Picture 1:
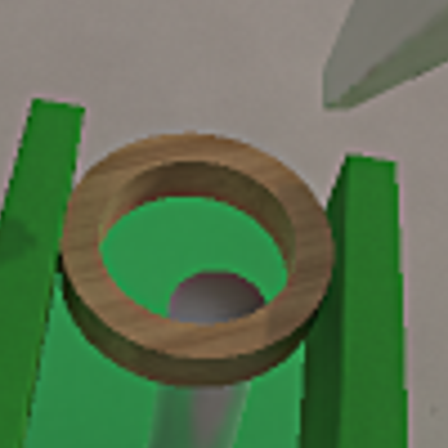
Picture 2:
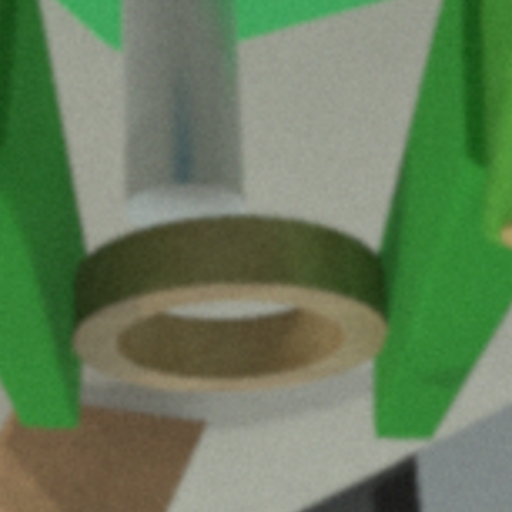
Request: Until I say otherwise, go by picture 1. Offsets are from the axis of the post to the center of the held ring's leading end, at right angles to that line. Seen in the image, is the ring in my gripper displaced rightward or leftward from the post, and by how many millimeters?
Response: Leftward, 4.1 mm
